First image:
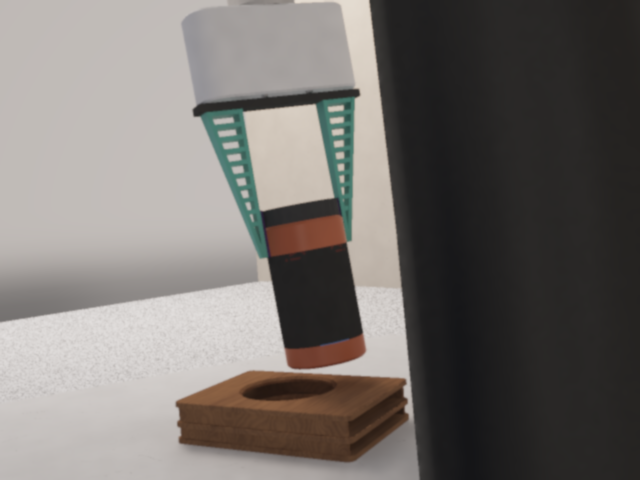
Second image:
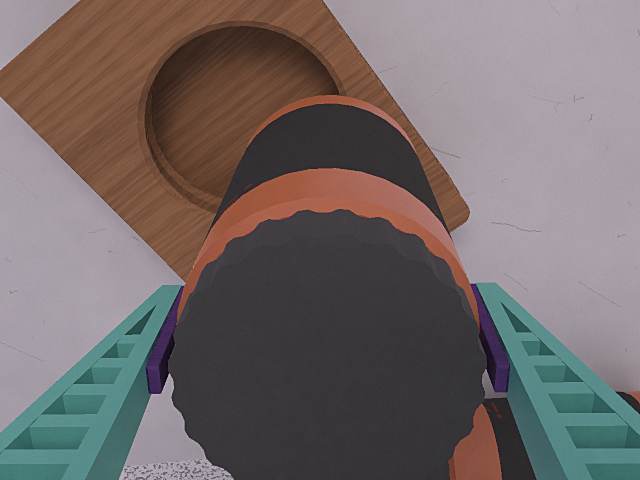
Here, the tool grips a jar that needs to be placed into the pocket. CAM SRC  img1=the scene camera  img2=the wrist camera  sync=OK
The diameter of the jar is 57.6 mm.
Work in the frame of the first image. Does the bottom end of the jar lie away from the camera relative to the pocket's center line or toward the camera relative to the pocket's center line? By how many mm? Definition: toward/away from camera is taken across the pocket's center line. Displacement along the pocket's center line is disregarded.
toward, 1.5 mm
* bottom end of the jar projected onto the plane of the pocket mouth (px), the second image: [325, 164]
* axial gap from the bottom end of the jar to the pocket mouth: 17.9 mm
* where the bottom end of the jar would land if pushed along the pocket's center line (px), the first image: [329, 384]
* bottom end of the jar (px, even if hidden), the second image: [329, 185]
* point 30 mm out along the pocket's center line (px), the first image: [285, 346]
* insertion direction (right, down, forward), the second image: [-0.06, -0.45, 0.89]
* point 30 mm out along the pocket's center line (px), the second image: [242, 162]
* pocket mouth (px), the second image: [245, 130]
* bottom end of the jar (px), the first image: [327, 360]
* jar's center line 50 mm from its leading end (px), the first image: [314, 291]

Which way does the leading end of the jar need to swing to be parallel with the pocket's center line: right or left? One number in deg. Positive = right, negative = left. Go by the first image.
-6.3

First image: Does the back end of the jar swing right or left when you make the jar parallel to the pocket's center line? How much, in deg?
right, 6.3°
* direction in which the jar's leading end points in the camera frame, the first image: [0.18, 0.98, 0.02]

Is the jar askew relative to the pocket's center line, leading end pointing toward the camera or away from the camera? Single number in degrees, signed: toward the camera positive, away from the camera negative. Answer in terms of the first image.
2.6

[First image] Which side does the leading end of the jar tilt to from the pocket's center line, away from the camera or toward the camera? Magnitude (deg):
toward, 2.6°

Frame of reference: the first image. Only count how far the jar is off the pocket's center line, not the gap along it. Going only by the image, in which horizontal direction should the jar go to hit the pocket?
Leftward
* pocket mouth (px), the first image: [288, 387]

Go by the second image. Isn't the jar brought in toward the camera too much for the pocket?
No

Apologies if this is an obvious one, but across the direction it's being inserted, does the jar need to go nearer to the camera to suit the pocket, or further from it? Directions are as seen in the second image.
nearer
